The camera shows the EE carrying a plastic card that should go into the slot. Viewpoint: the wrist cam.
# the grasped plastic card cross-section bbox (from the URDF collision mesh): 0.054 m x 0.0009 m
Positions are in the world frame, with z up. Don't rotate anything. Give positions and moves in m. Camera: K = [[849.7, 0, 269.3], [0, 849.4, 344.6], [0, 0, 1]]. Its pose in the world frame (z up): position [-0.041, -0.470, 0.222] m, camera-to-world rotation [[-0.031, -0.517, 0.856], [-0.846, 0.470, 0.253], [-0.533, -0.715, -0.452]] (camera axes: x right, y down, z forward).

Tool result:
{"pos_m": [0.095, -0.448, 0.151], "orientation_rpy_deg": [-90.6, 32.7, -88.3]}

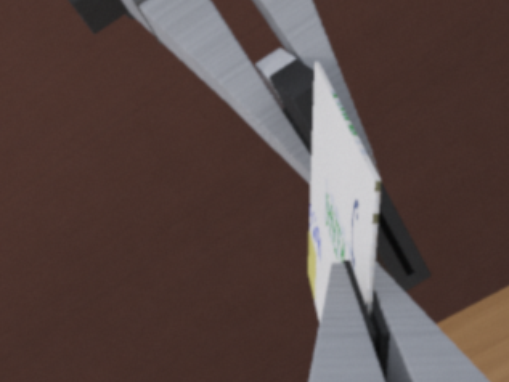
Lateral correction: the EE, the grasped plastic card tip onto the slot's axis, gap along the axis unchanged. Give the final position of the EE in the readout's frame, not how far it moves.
[0.096, -0.457, 0.137]

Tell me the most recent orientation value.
[-90.6, 32.7, -88.3]
